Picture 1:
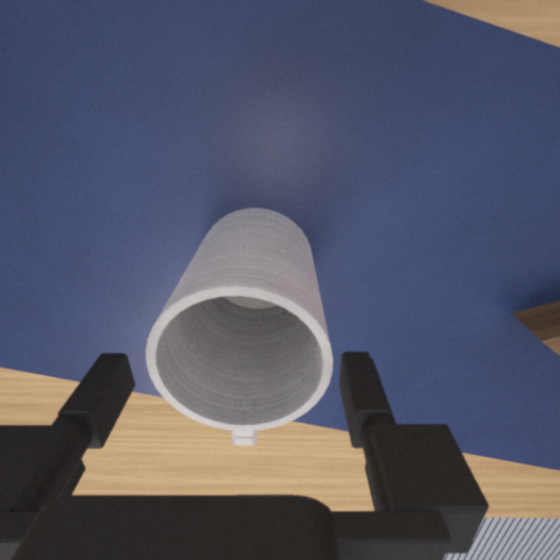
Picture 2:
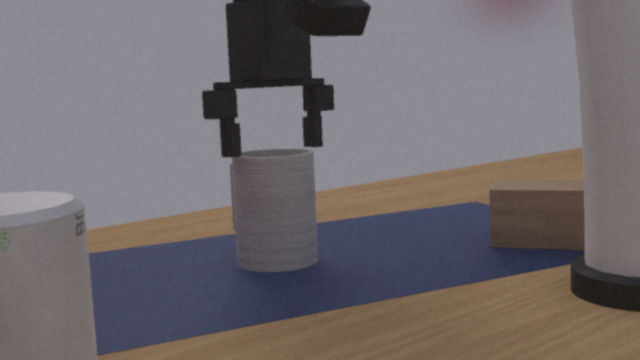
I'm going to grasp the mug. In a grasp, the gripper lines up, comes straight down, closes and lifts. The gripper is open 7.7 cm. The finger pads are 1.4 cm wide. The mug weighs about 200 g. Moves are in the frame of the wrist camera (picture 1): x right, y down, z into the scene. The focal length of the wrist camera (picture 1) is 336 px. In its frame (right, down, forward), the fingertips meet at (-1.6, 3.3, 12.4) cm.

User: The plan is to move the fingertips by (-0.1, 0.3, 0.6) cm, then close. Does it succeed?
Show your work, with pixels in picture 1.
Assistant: Open fingertips: (136, 373) and (335, 372)
Their height above the table: 9.2 cm
Way in: clear.
The fingers overlap it by 0.3 cm from their tips.
Width at the pads: 6.7 cm
Once gripped, the pads press on it head-on.
Weight: about 200 g
Center of mass: (251, 307), 0.2 cm horizontally from the middle of where it's gripped
The pads can hold that.
Answer: Yes.
